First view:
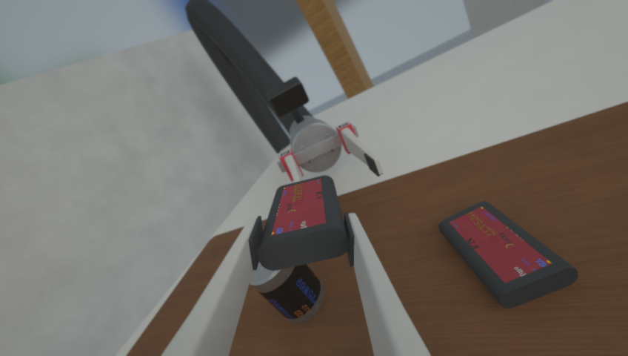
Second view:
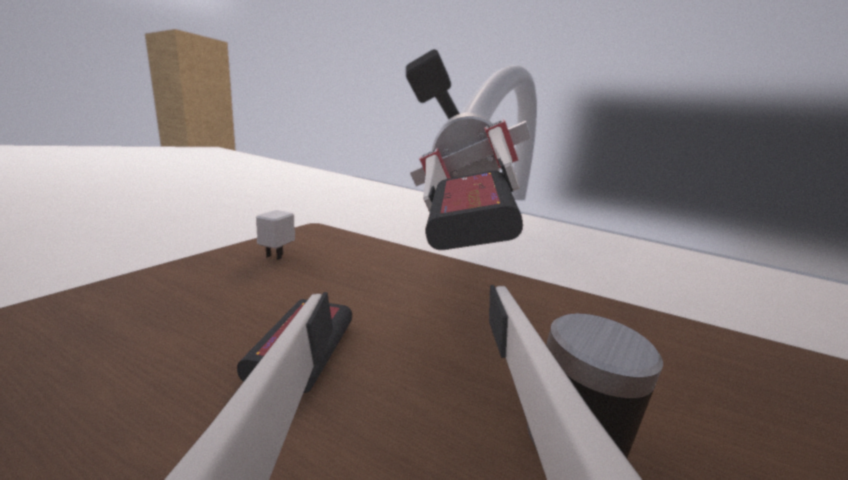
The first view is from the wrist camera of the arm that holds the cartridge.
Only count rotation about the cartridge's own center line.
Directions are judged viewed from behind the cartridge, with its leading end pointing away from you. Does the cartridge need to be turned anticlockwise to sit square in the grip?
no
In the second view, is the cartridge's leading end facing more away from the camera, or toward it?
toward
